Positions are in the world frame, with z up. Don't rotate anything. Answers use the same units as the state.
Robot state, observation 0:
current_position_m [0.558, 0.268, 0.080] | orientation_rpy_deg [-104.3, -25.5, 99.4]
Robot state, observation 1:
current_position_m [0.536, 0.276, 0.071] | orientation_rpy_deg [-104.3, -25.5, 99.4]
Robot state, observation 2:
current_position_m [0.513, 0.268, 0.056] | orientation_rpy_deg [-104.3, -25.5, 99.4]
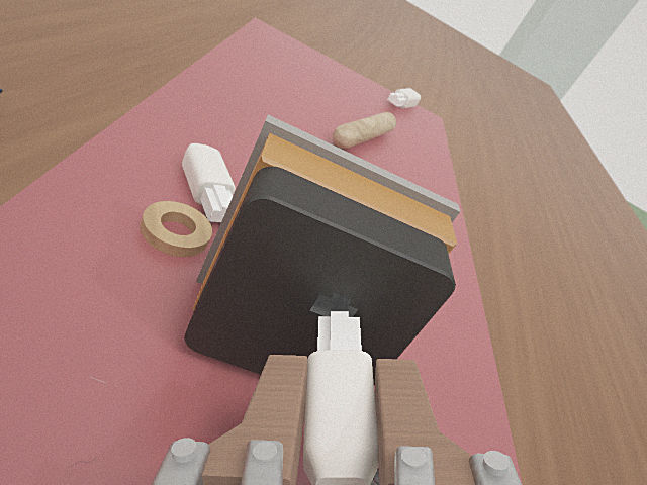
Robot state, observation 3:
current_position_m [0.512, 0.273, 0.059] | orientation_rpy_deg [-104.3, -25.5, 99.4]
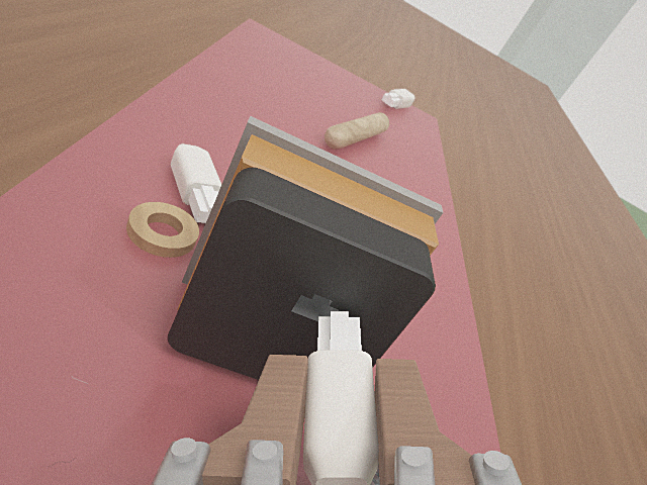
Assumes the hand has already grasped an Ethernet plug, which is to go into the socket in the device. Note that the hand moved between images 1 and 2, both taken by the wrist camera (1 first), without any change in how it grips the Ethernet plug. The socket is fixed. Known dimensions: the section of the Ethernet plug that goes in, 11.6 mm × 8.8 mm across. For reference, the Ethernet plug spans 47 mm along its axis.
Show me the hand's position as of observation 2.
[0.513, 0.268, 0.056]
